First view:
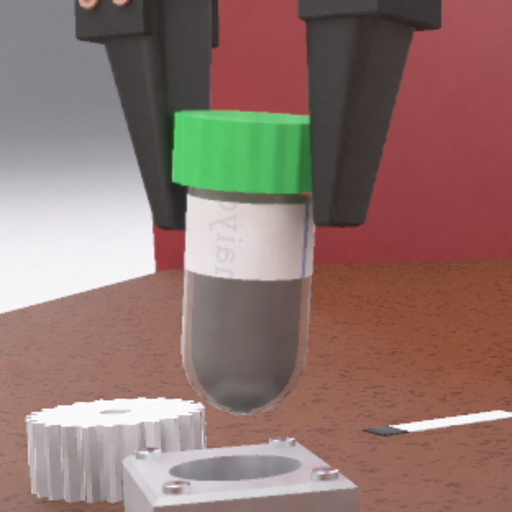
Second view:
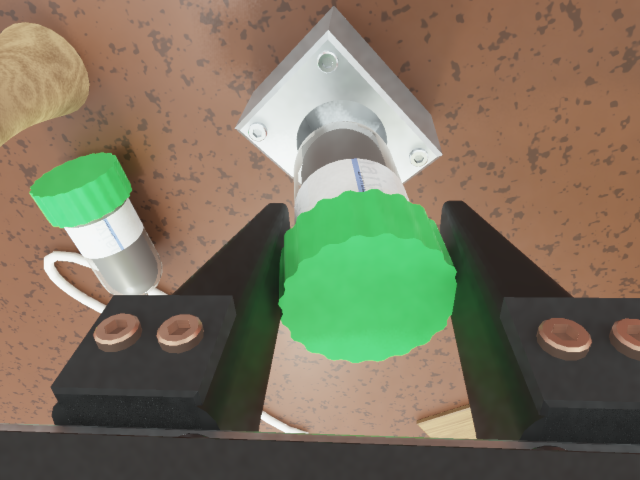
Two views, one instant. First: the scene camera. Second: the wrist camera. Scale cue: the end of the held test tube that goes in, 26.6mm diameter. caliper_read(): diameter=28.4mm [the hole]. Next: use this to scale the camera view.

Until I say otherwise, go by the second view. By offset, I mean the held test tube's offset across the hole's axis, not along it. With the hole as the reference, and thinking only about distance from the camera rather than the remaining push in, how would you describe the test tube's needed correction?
Further from the camera
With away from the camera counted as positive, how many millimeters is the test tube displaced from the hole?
-3.8 mm
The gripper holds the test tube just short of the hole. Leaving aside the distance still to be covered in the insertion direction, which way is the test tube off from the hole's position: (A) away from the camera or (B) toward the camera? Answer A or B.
B
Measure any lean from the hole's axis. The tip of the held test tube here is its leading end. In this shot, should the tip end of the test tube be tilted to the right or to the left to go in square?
It should be tilted to the right.
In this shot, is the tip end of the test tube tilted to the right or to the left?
It's tilted to the left.
